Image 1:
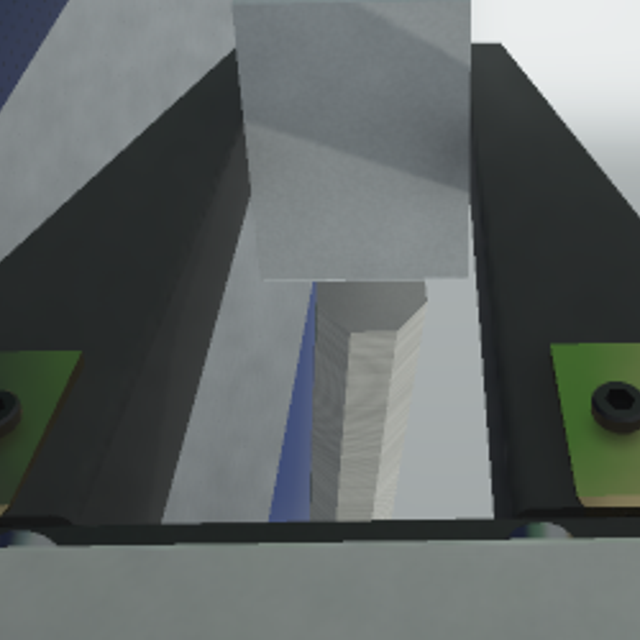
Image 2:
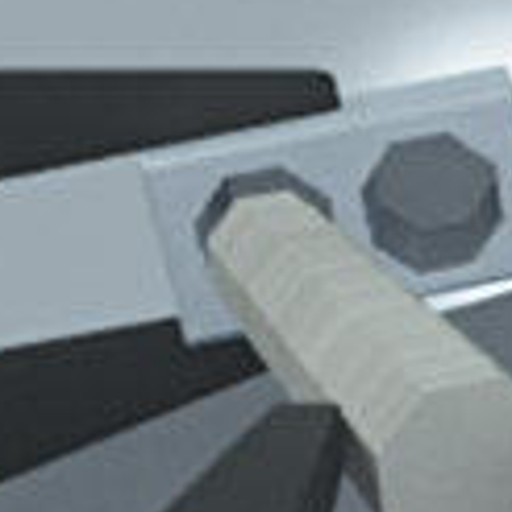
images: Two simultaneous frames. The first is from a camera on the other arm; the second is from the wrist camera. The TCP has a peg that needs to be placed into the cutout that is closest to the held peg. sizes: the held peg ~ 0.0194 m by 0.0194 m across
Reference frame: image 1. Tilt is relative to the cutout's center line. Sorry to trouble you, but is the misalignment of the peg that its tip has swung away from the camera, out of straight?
No
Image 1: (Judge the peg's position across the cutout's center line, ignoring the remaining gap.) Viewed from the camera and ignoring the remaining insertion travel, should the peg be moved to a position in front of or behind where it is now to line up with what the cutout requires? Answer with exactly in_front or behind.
in_front
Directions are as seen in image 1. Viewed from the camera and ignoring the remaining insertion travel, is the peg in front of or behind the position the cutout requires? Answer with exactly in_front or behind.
behind
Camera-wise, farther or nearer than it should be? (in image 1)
Farther
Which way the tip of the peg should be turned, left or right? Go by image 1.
It should be turned to the left.
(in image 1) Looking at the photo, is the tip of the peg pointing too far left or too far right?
It's pointing too far right.
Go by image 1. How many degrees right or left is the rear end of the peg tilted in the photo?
5° left.
